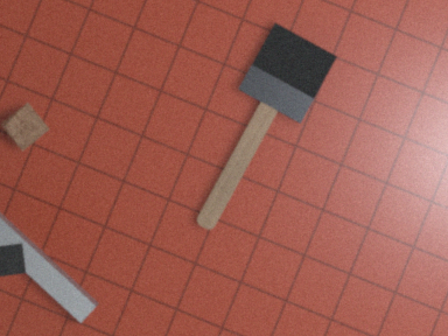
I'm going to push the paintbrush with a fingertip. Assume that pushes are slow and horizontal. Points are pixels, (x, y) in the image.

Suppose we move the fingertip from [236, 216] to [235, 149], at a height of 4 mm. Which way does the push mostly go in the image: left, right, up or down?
up

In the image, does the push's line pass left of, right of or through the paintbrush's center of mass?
Left of it

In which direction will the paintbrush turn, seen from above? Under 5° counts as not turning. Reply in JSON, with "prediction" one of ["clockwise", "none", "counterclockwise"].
{"prediction": "clockwise"}
